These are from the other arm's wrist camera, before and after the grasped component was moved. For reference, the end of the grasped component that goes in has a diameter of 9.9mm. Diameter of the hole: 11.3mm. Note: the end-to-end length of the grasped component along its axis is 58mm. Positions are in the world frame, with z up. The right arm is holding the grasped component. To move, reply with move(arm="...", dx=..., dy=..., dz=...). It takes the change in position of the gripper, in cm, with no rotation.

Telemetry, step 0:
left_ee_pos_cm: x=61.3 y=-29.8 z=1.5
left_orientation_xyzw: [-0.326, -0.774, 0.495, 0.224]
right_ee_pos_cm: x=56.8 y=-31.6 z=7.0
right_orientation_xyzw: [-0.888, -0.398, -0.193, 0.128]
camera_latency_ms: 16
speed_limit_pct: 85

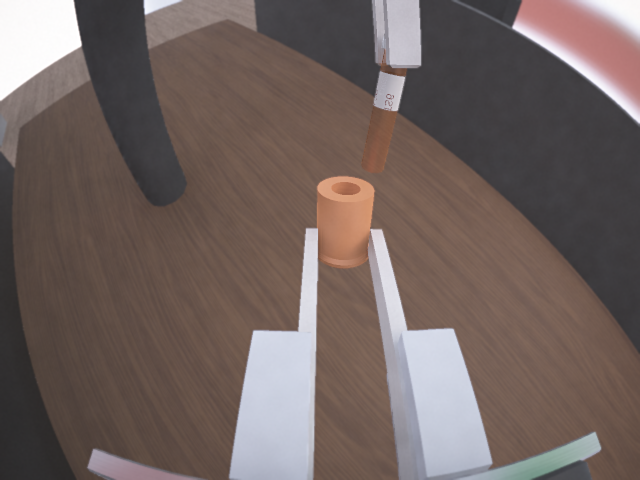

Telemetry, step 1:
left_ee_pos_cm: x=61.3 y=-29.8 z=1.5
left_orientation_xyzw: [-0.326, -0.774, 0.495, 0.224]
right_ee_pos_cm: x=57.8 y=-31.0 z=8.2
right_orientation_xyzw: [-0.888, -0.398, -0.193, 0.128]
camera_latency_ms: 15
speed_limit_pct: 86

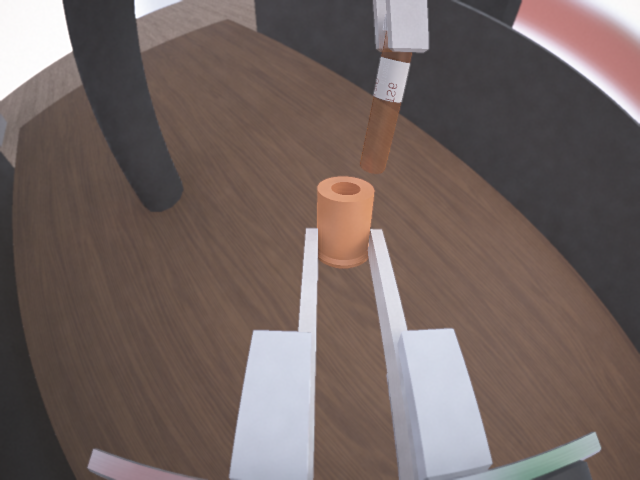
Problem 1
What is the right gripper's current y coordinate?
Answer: -31.0 cm
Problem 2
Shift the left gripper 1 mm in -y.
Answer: move(arm="left", dx=0.0, dy=-0.1, dz=0.0)
